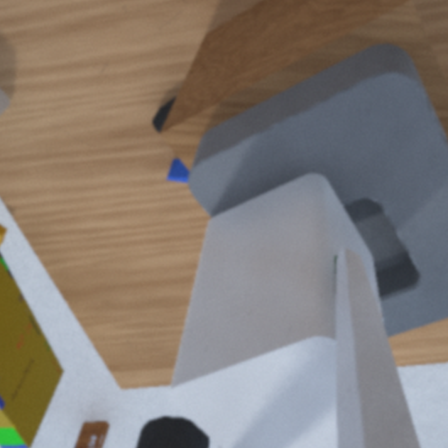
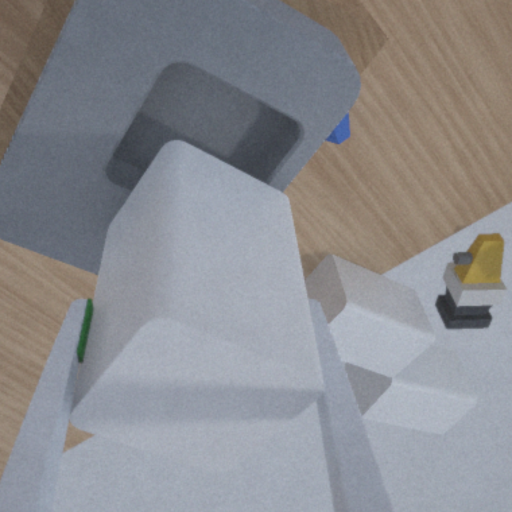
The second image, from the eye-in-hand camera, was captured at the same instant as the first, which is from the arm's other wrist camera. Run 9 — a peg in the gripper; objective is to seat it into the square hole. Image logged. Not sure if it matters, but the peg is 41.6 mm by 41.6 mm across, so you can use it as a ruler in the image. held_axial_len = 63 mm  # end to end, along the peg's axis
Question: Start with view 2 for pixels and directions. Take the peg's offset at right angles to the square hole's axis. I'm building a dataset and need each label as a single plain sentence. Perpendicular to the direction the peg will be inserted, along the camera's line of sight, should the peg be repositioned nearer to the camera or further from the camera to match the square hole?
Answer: It should be repositioned nearer to the camera.
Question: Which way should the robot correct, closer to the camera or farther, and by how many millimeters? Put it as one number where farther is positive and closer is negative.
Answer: -20.3 mm
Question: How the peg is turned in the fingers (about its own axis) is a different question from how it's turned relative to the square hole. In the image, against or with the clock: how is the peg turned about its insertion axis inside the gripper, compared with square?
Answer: with the clock
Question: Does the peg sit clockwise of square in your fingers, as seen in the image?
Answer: Yes
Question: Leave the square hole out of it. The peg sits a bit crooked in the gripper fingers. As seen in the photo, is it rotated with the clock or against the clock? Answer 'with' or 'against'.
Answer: with
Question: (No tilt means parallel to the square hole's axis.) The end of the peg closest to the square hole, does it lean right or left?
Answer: It leans right.
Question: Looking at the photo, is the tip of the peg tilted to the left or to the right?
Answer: To the right.
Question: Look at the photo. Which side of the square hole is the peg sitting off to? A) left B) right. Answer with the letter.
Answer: A
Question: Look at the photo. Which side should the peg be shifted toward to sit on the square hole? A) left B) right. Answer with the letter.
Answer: B
